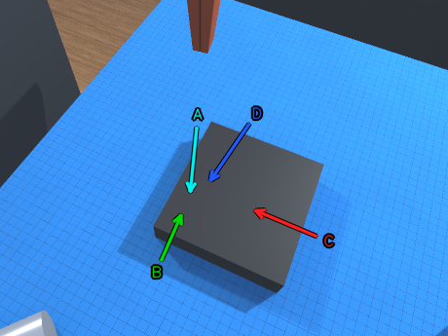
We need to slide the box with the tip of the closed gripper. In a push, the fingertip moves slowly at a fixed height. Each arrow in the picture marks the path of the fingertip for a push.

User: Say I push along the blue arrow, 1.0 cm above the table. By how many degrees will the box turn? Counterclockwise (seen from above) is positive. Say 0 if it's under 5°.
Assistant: 28
